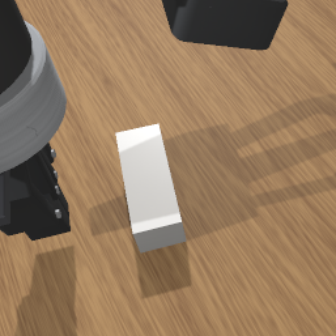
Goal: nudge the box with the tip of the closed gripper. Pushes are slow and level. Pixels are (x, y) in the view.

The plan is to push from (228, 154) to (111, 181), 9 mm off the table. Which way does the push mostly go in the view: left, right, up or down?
left

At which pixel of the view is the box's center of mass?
(149, 185)

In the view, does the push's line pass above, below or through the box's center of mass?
Above it

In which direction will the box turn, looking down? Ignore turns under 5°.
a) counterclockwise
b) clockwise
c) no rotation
a
